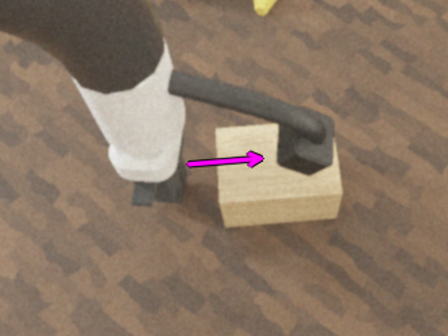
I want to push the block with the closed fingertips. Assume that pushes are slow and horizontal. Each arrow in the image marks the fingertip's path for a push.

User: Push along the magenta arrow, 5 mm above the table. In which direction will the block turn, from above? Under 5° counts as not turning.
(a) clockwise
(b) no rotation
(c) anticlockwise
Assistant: a
